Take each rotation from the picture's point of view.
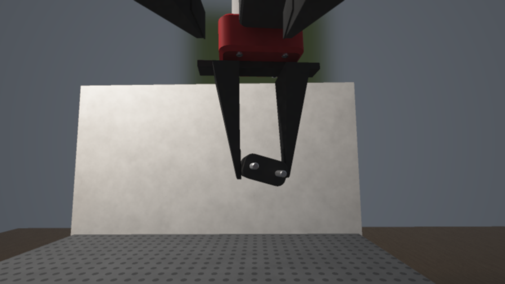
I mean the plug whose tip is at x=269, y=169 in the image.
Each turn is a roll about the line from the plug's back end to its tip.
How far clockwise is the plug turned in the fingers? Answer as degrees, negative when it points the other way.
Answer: 17
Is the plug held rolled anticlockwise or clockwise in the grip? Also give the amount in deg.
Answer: 17 deg clockwise
